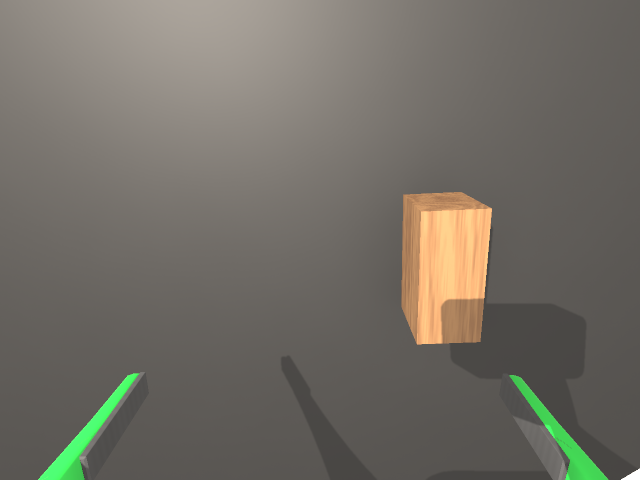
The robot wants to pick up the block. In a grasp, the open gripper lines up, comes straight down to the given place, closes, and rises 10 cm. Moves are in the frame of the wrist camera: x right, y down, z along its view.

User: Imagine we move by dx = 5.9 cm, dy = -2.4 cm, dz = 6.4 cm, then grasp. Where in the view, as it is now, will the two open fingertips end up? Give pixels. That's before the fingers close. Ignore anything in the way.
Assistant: (337, 280) and (564, 280)

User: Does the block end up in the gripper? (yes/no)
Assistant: yes

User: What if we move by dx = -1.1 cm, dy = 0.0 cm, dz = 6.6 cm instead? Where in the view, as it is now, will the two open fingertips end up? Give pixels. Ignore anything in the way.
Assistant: (186, 330) and (410, 331)

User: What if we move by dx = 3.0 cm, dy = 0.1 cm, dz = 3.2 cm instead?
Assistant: (265, 354) and (541, 355)

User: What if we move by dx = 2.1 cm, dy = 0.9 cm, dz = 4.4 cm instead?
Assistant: (245, 365) and (501, 367)
